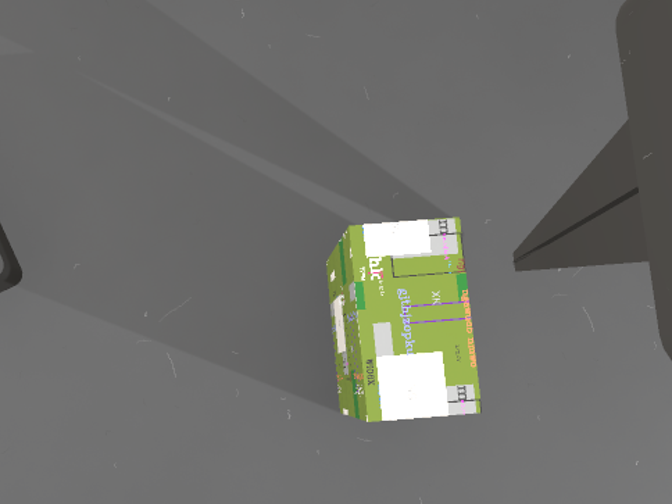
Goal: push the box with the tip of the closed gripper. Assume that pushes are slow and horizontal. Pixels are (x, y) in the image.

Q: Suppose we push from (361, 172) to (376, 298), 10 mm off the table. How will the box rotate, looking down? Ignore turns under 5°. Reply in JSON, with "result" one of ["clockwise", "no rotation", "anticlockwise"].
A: {"result": "no rotation"}

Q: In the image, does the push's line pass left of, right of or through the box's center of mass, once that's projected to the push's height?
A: Through it

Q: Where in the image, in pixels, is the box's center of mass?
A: (392, 326)

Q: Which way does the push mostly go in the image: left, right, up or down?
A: down
